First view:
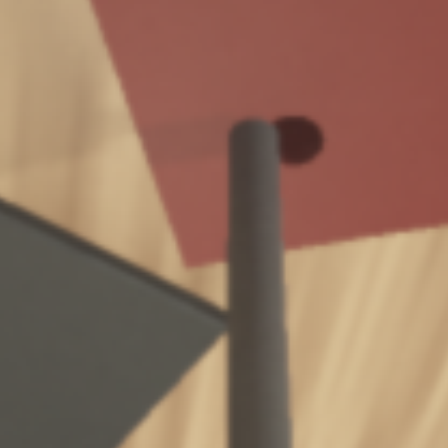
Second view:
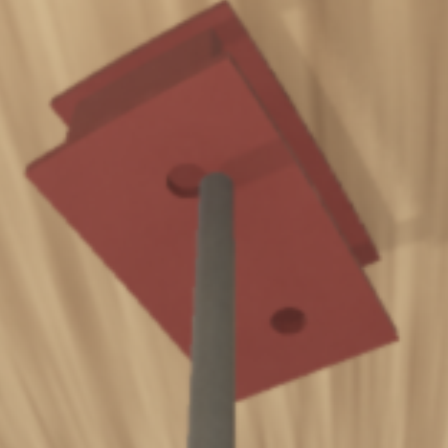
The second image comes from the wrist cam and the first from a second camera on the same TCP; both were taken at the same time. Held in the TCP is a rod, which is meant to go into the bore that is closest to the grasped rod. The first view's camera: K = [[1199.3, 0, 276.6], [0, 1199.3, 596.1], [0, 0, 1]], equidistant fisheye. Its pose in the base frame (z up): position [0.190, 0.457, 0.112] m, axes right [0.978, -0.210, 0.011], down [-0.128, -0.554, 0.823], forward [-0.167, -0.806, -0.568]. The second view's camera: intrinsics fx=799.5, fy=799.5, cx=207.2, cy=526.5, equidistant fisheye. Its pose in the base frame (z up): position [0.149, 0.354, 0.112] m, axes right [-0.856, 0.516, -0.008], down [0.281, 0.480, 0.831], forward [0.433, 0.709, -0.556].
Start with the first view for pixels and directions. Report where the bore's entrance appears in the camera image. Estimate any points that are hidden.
x=293, y=140

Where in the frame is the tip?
x=253, y=138

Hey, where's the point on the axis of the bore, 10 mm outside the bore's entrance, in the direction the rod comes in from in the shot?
x=295, y=207

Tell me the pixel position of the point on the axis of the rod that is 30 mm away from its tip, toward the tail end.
x=258, y=378

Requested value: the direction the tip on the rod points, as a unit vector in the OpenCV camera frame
[-0.03, -0.82, 0.57]

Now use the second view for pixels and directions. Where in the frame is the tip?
x=217, y=186

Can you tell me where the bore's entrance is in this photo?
x=187, y=181

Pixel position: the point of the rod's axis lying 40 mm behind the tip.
x=211, y=428

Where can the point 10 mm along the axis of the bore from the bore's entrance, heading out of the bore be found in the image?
x=185, y=224

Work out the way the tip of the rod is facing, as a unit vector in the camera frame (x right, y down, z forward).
[0.02, -0.84, 0.55]

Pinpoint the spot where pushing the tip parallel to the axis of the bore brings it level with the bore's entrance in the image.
x=217, y=181

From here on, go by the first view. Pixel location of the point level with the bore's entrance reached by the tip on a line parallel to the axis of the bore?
x=253, y=130

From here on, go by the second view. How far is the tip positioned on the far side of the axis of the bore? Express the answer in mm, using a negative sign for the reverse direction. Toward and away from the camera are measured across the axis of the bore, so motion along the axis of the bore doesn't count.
0

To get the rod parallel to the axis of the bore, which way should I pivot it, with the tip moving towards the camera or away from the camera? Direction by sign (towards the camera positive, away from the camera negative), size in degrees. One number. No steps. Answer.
-1

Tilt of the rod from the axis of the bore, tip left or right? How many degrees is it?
right, 1°

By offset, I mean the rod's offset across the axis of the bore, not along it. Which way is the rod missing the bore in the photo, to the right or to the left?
It's missing it to the right.

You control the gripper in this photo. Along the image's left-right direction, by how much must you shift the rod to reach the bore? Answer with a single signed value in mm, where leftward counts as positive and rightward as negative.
+4 mm
